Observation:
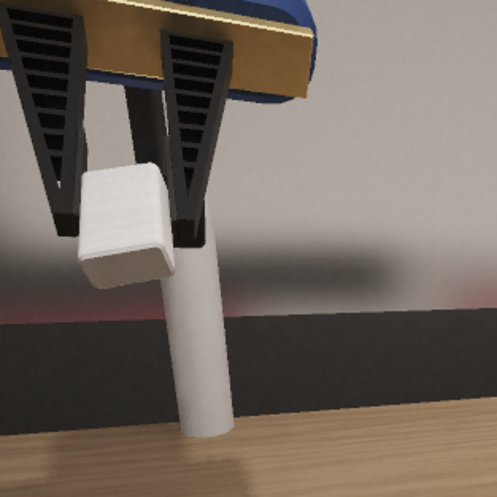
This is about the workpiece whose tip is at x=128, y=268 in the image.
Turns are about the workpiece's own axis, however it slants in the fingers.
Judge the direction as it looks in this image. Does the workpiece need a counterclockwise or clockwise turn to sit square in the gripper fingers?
Clockwise
